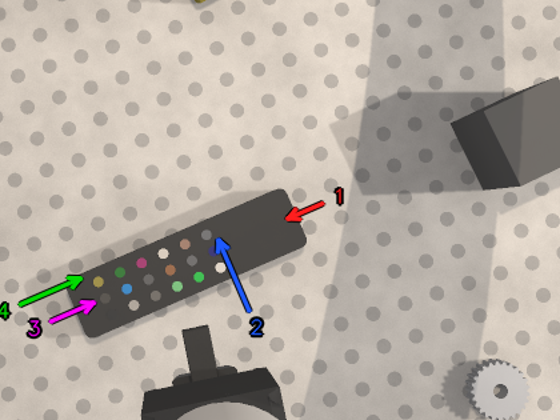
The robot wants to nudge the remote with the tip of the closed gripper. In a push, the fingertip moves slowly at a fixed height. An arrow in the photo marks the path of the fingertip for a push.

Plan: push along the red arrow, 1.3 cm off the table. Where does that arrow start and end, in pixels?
From [322, 203] to [288, 218]

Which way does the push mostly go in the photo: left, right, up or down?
left

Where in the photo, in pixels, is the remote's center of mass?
[186, 262]

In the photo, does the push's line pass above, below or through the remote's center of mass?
Through it

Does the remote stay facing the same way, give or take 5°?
Yes
